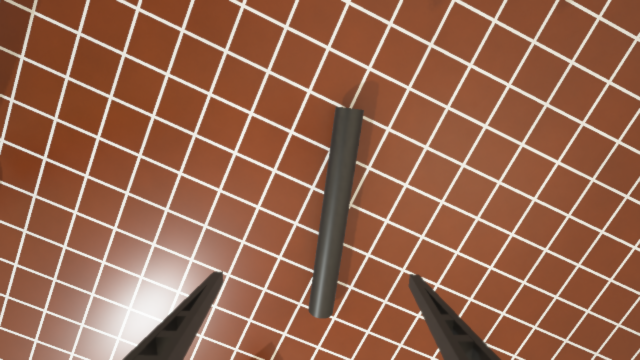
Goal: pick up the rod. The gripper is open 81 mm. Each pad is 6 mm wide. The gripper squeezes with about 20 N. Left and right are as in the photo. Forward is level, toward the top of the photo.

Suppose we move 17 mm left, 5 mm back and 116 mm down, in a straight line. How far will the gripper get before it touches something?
All the way

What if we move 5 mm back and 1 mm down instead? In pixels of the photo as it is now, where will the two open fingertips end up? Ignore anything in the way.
[224, 286] and [407, 289]

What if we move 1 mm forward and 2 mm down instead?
[224, 273] and [408, 275]

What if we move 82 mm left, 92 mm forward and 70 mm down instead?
[108, 73] and [246, 75]

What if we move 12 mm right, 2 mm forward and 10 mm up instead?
[244, 286] and [445, 289]
